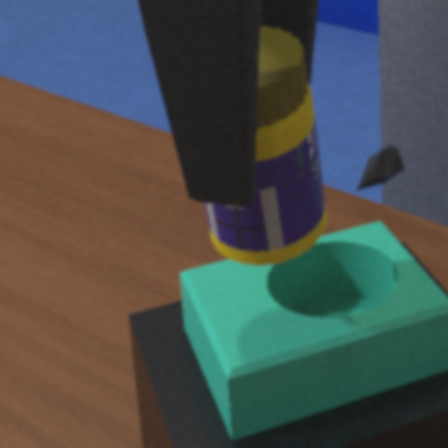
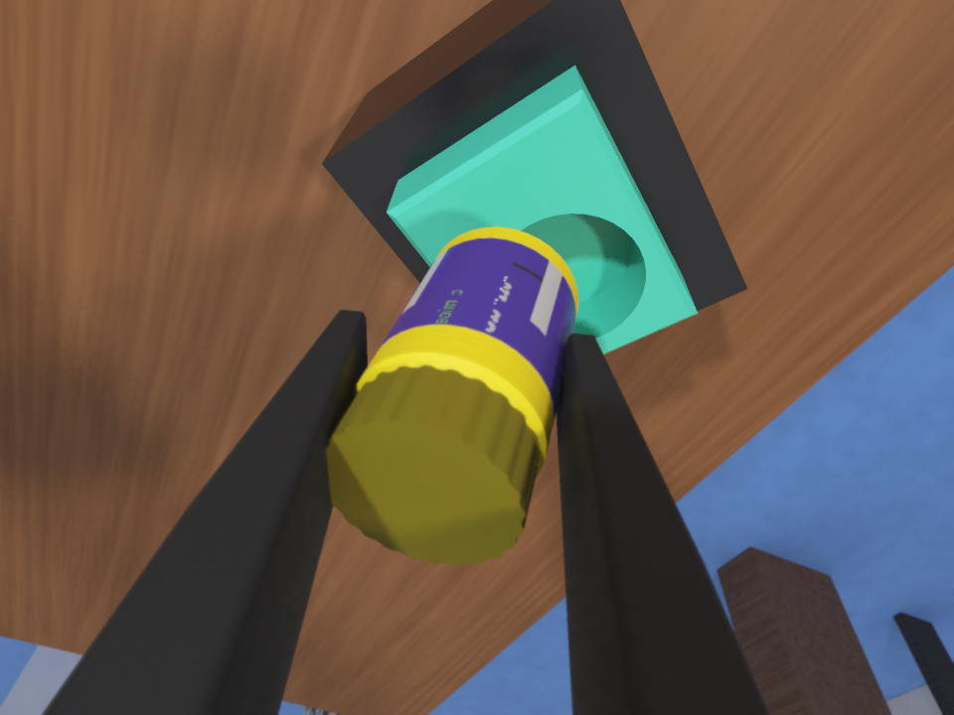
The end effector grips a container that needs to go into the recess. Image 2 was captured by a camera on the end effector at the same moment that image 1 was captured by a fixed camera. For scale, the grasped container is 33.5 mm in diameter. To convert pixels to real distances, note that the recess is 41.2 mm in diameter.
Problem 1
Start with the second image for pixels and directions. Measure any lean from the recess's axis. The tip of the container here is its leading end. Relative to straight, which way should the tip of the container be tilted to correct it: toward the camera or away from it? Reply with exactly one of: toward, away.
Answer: toward
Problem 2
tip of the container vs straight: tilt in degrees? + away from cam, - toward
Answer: +2°
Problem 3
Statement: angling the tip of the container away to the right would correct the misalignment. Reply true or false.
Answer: false
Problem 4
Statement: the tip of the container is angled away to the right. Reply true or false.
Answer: true
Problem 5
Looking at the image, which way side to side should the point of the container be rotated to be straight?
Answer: Left
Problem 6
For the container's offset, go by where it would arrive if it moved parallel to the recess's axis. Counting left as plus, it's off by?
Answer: 15.6 mm
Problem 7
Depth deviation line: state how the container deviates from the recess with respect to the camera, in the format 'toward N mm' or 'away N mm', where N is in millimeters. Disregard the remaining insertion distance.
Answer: toward 16.0 mm
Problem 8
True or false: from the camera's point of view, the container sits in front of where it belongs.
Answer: True
